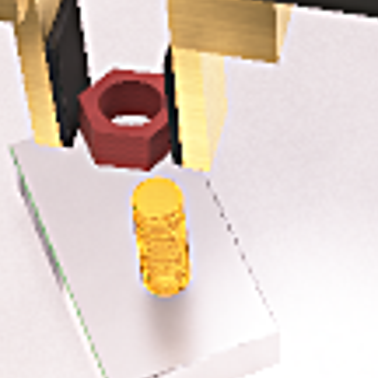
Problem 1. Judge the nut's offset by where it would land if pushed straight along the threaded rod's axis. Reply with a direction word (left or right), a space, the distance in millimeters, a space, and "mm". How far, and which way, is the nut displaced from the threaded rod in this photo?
left 2.6 mm

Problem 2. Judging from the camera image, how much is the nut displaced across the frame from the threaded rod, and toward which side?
2.6 mm toward the left

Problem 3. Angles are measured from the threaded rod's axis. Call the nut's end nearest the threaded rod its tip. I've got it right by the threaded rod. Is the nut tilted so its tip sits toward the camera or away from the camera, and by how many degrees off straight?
Tip toward the camera, 9°

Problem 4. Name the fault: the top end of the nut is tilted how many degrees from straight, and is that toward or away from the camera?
9 degrees away from the camera

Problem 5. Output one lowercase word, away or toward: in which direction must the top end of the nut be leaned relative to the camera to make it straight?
toward

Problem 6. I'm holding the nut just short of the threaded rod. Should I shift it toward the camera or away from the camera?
I should shift it away from the camera.
